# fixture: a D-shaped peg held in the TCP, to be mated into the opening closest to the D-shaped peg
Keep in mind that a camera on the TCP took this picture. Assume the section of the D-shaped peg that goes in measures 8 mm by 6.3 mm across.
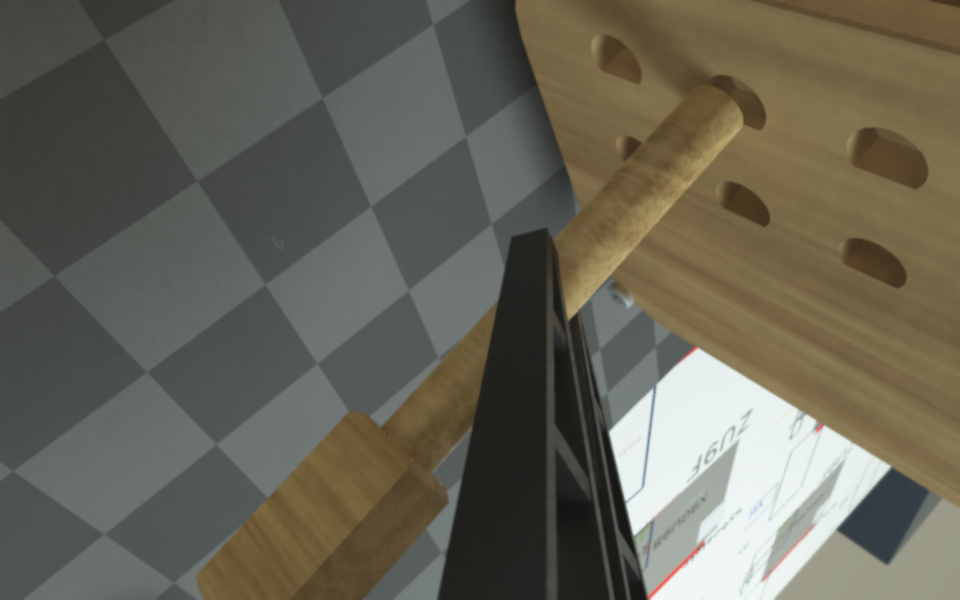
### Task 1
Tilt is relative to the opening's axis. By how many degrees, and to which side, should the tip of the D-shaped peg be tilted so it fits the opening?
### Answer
2° to the right
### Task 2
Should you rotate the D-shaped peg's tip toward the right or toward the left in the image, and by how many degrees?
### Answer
Toward the right, 2°
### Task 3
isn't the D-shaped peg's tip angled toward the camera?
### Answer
yes
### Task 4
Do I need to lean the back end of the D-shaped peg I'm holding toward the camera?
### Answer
Yes.
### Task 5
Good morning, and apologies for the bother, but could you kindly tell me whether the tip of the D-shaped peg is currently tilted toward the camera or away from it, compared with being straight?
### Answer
Toward
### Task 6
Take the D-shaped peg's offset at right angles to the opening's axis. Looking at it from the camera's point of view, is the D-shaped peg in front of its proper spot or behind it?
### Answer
behind
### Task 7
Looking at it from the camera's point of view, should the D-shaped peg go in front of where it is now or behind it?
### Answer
front
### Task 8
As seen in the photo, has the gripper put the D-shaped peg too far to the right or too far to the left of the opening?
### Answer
It has put it too far to the left.
